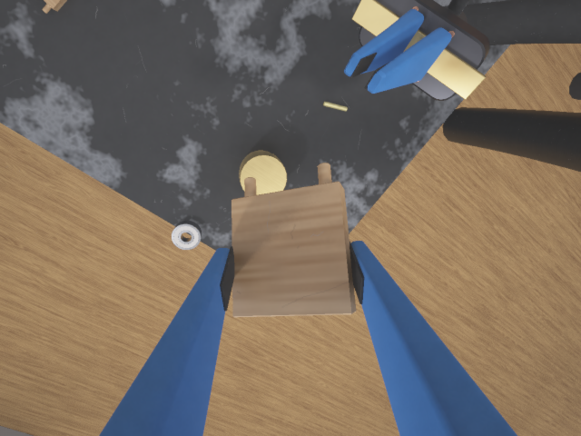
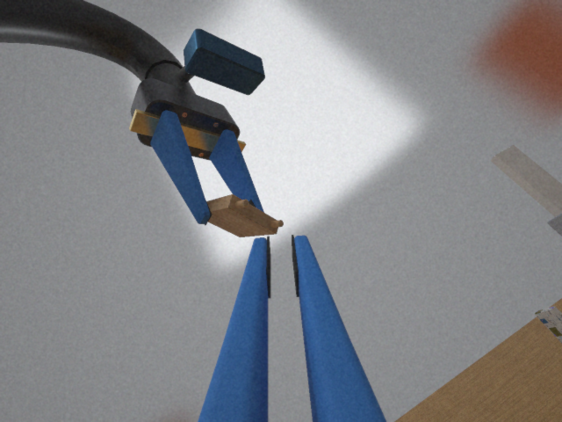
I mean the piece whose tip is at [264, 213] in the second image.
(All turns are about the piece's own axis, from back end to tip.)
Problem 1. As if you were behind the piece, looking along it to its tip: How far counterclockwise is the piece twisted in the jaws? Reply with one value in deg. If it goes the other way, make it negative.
20
